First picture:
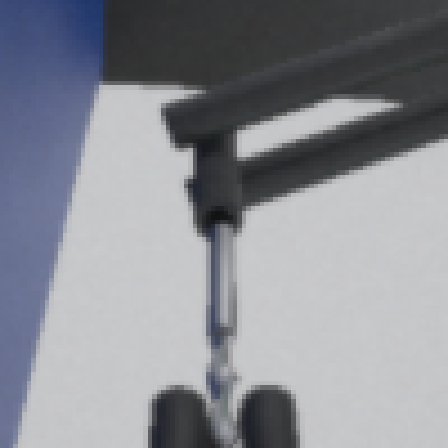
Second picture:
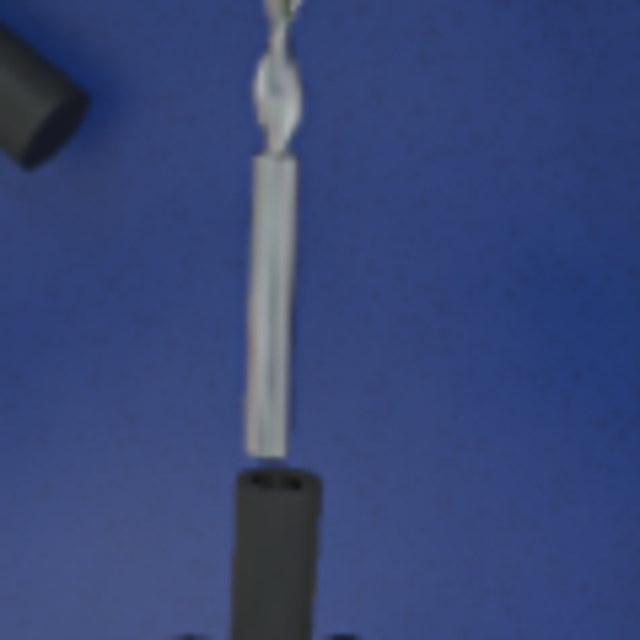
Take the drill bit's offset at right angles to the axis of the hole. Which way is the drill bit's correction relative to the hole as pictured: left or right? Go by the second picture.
Right
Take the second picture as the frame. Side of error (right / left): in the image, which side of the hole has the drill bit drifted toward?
Left
